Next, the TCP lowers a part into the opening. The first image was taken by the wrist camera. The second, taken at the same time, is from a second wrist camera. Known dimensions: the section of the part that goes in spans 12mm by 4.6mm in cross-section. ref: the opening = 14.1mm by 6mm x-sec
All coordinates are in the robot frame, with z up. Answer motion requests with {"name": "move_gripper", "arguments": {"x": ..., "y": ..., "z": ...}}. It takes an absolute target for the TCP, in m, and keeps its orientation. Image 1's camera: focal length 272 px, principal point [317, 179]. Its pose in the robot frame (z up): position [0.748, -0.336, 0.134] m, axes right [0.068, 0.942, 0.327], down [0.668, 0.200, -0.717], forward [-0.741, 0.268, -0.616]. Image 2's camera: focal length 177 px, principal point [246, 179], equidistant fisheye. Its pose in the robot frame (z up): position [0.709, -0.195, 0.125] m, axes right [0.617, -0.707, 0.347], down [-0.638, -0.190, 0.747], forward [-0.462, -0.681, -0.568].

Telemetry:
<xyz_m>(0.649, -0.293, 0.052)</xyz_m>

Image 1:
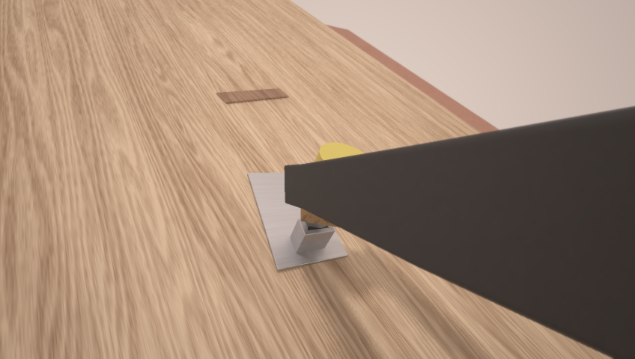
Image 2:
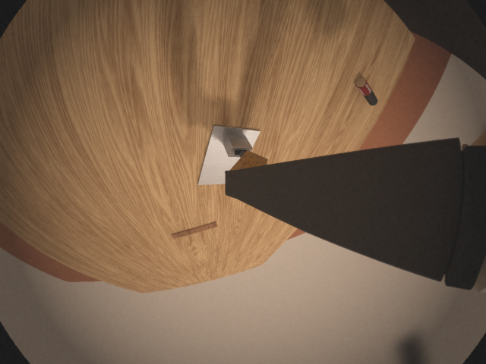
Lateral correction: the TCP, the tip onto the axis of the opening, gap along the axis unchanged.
{"name": "move_gripper", "arguments": {"x": 0.648, "y": -0.291, "z": 0.052}}
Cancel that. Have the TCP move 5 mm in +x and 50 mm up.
{"name": "move_gripper", "arguments": {"x": 0.654, "y": -0.293, "z": 0.102}}
